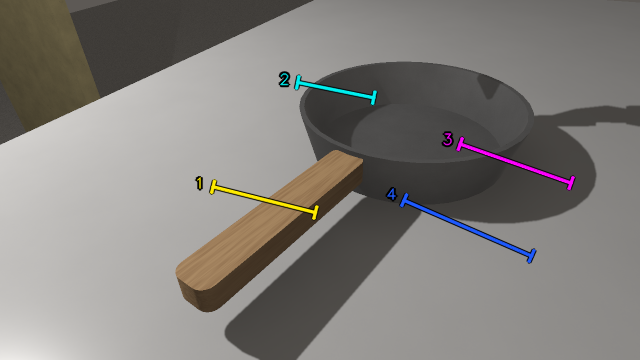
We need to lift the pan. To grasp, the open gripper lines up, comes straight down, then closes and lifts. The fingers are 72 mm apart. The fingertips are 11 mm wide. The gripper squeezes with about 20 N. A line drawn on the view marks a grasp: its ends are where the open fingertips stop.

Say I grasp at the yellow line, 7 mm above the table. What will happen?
A finger hits the pan on the way in.
